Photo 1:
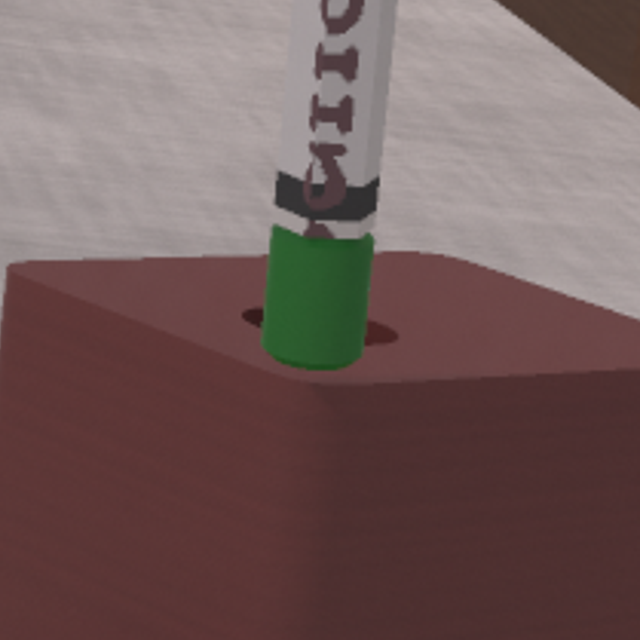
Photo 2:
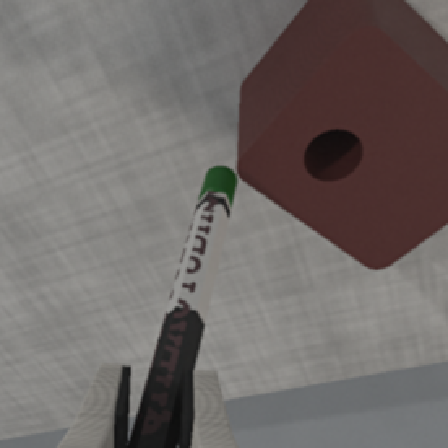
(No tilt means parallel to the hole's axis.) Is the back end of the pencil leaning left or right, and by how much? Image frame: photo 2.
Left, 6°
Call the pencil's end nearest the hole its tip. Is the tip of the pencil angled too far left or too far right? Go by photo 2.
Too far right
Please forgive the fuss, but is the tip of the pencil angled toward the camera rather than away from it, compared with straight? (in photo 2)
No
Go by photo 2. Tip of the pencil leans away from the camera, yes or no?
Yes
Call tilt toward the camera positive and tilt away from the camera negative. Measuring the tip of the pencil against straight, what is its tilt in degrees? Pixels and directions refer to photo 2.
-2°
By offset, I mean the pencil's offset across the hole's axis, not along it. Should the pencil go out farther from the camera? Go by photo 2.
No
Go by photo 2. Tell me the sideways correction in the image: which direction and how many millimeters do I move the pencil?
Right, 33.2 mm
